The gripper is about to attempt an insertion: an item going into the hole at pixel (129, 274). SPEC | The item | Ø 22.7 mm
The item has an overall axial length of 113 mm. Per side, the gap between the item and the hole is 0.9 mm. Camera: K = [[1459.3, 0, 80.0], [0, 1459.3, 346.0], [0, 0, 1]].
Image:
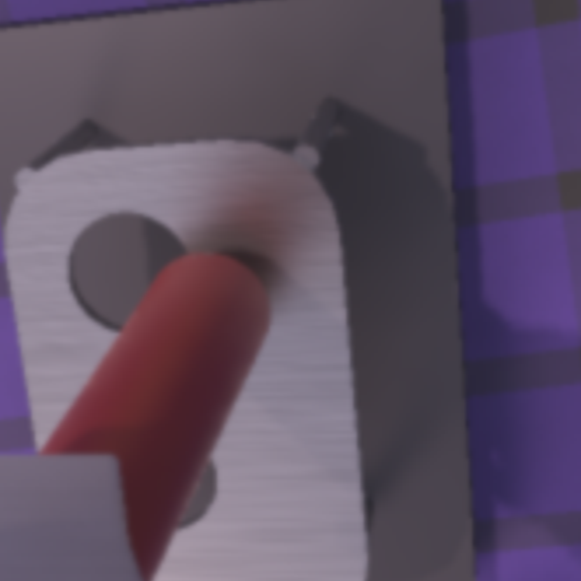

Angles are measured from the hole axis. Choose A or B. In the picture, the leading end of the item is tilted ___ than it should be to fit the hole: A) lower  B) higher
B
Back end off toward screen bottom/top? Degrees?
Toward screen bottom, 5°
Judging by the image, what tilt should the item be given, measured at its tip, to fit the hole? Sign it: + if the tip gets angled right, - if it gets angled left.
-3°
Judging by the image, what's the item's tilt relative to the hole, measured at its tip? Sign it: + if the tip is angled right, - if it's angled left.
3°
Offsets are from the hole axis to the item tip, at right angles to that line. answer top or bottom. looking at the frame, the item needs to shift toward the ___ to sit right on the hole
top
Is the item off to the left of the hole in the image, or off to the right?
It's off to the right.
